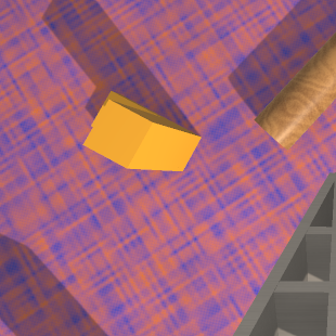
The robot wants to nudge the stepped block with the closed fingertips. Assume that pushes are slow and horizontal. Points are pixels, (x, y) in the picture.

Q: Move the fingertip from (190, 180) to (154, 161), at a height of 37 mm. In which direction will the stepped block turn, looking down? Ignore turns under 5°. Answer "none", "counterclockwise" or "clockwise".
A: clockwise

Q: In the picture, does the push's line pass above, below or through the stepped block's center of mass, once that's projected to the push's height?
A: Below it

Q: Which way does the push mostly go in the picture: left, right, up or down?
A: left
